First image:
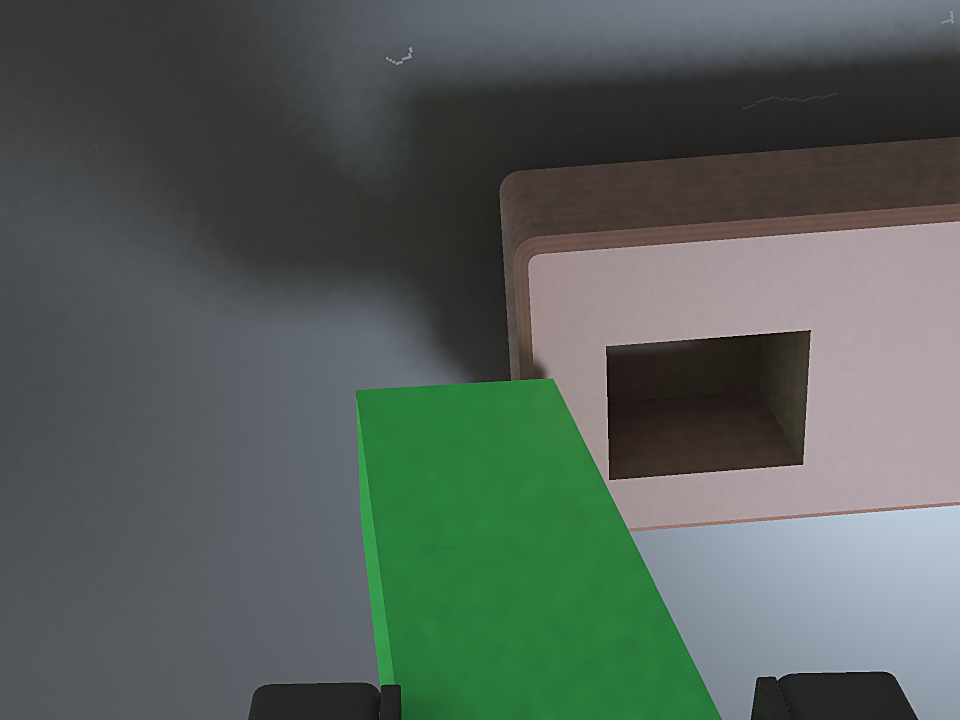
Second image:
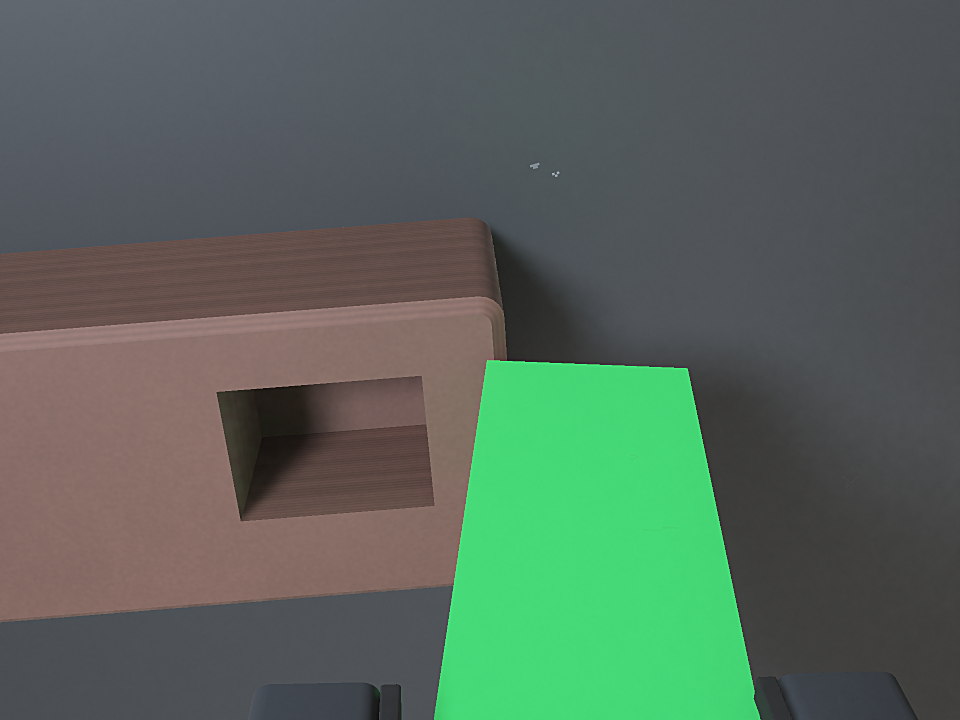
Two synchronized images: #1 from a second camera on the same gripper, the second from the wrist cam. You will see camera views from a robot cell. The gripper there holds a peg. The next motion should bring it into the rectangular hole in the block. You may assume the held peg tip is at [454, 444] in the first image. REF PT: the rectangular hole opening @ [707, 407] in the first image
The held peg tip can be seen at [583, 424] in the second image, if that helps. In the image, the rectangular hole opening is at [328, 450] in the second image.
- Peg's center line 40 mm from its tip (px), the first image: [513, 652]
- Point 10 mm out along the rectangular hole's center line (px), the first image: [726, 446]
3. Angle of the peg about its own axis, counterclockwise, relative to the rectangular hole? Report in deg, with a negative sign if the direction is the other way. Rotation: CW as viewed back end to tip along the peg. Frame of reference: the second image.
-4
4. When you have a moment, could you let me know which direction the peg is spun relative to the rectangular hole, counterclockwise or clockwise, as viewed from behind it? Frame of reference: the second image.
Clockwise
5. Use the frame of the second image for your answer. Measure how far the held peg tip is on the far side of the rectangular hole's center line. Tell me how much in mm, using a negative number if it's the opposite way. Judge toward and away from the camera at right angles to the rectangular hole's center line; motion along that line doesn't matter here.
-2.7
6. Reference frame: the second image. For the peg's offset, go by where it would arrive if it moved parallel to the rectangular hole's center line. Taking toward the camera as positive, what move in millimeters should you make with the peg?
-2.7 mm
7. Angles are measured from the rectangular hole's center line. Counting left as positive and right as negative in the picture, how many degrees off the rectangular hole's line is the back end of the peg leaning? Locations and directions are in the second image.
6°
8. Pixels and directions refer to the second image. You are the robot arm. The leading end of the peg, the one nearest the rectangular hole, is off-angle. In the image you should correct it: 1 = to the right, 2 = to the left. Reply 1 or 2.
2
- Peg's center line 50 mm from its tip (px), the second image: [589, 714]
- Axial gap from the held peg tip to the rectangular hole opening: 1.4 mm
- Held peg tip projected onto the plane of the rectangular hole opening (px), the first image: [454, 438]
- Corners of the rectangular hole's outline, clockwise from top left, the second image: [216, 391], [421, 375], [434, 505], [240, 521]
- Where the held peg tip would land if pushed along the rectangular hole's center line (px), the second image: [581, 418]
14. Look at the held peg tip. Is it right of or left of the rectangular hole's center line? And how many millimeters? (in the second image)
Right, 31.4 mm
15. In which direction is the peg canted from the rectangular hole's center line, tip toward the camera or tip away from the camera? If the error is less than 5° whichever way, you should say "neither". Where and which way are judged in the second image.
neither
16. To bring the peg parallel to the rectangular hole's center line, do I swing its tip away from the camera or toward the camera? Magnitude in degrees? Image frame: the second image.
0°
